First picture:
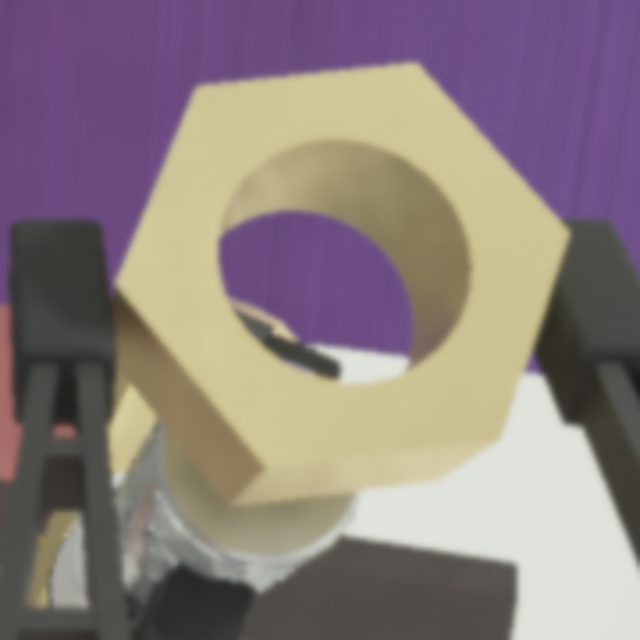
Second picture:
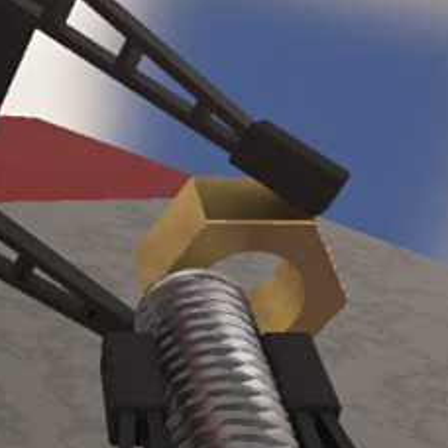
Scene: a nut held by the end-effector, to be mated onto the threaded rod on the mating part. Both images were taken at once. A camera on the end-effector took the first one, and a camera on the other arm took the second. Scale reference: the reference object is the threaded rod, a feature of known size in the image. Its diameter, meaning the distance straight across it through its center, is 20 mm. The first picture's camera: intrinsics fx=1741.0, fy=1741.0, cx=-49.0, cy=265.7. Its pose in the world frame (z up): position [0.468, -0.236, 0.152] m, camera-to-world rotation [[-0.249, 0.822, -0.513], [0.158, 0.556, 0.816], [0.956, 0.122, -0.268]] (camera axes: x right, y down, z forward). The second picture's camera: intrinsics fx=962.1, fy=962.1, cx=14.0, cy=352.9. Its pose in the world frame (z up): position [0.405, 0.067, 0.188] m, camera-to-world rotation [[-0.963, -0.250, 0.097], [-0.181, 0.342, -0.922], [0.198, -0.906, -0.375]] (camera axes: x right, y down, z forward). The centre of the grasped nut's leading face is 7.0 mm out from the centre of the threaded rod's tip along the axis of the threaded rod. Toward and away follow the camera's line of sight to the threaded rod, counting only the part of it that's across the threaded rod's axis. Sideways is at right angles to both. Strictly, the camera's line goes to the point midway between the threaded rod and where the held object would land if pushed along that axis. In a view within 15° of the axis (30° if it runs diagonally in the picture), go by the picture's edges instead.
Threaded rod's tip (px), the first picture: [261, 456]
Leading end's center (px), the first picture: [299, 317]
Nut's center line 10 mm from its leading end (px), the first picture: [324, 284]
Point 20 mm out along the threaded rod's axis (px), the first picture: [309, 405]
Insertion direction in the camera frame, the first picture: [-0.02, 0.31, 0.95]
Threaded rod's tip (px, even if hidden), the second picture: [190, 313]
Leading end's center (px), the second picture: [246, 301]
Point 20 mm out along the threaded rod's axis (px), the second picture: [175, 253]
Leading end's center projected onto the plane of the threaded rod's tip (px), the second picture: [254, 323]
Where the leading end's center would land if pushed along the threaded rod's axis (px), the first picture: [283, 338]

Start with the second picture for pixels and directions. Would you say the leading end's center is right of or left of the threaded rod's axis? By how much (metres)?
0.010 m right

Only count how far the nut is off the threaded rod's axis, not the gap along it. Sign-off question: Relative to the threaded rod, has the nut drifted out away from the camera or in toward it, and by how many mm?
Out away from the camera, 6 mm

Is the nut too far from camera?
Yes
